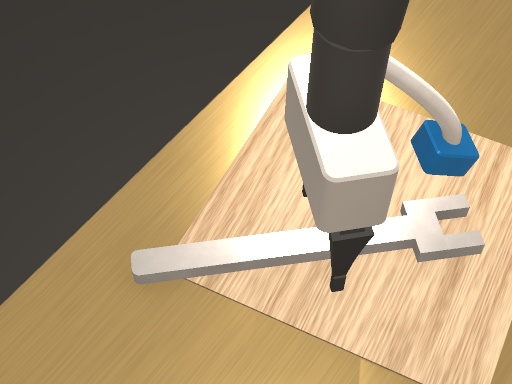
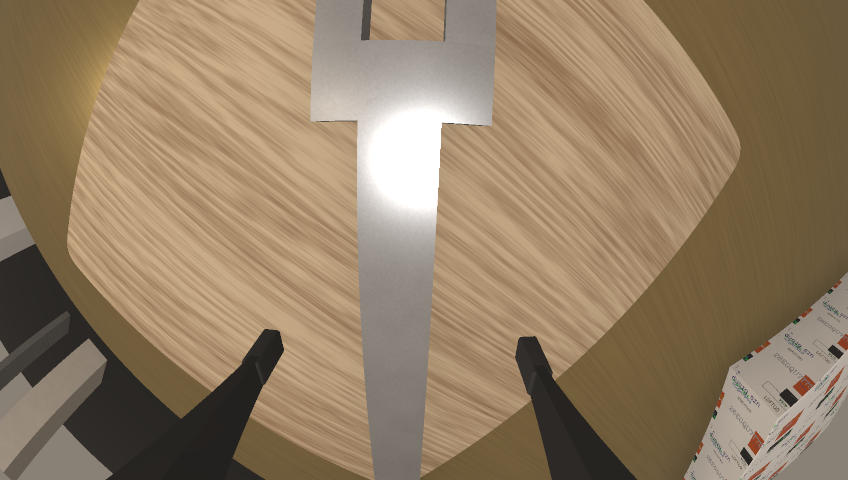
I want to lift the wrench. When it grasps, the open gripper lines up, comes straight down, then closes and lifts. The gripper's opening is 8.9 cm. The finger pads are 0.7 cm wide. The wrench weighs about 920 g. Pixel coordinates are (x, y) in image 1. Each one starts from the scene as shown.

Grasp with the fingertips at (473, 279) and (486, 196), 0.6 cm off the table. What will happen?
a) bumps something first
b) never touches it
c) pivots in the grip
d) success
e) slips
e

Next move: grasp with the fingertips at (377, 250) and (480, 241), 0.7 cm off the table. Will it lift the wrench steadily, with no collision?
No

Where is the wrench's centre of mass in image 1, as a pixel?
(322, 243)

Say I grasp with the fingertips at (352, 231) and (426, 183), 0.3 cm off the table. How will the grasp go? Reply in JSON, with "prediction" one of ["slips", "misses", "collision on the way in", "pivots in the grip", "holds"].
{"prediction": "collision on the way in"}

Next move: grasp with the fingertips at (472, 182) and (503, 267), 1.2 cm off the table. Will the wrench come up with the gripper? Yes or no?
No

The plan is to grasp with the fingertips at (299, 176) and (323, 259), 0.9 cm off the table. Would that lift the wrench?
Yes.
